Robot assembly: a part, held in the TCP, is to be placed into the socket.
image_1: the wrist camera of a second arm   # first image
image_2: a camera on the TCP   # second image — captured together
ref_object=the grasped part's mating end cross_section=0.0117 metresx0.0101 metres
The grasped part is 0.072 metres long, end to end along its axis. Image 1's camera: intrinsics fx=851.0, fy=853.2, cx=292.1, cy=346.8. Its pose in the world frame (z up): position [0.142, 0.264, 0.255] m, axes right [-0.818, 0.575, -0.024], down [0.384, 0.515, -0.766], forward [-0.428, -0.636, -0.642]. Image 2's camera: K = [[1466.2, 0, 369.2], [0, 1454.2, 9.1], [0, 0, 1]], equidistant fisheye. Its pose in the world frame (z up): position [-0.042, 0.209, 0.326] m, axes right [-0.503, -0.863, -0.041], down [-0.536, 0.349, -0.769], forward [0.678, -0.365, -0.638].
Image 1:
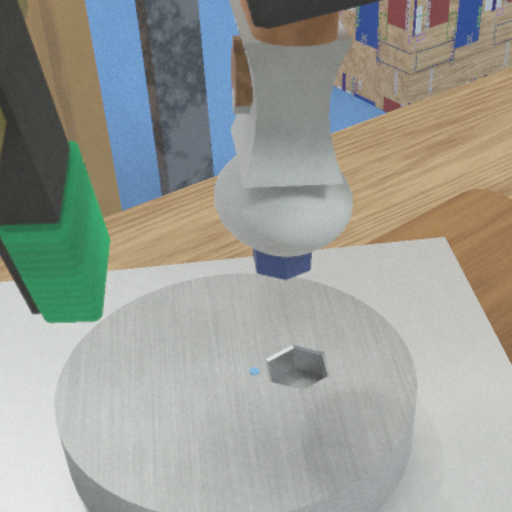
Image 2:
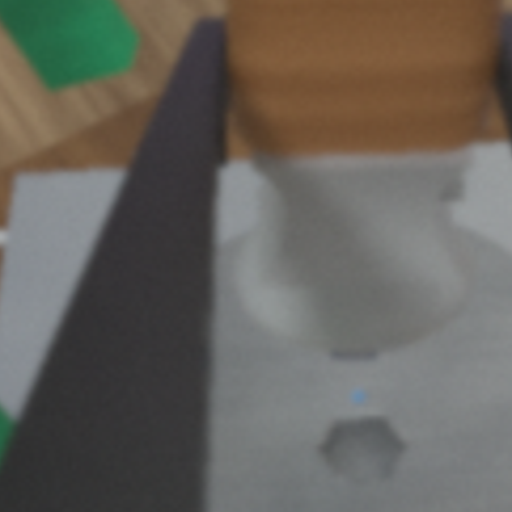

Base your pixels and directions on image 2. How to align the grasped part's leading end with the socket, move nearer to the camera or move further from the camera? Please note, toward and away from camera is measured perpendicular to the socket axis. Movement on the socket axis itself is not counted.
Nearer
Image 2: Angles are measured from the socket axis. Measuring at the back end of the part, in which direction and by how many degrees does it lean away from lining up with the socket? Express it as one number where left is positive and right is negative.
-4°
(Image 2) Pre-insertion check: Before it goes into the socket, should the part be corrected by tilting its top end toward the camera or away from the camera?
Its top end should be tilted 4° away from the camera.
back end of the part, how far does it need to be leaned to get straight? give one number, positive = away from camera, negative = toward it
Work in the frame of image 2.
+4°
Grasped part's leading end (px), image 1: [281, 264]
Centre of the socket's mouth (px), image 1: [297, 366]
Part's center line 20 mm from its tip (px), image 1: [283, 163]
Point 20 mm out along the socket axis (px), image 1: [295, 287]
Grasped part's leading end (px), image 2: [352, 330]
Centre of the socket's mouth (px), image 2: [362, 445]
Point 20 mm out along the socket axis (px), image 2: [355, 368]
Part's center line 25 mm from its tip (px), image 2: [356, 217]
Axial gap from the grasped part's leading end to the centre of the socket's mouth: 0.0255 m
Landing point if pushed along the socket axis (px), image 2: [361, 431]
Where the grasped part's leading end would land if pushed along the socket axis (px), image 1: [285, 368]
